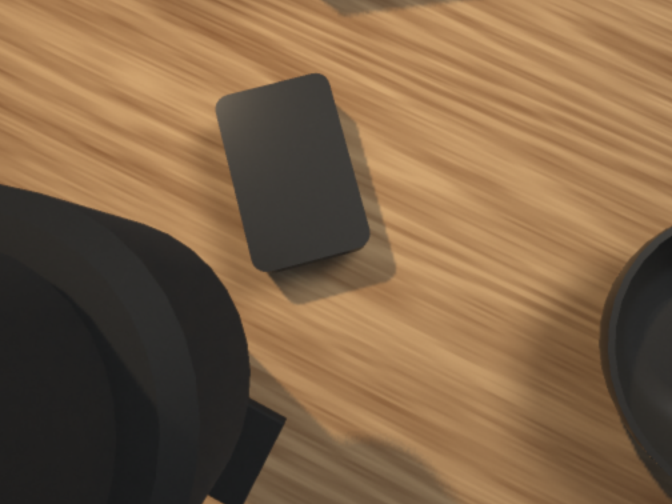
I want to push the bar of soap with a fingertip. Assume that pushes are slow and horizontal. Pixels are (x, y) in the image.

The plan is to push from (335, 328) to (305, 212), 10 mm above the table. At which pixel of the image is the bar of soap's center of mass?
(293, 175)

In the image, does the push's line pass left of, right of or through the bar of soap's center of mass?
Through it

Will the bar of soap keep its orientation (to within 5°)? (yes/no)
yes
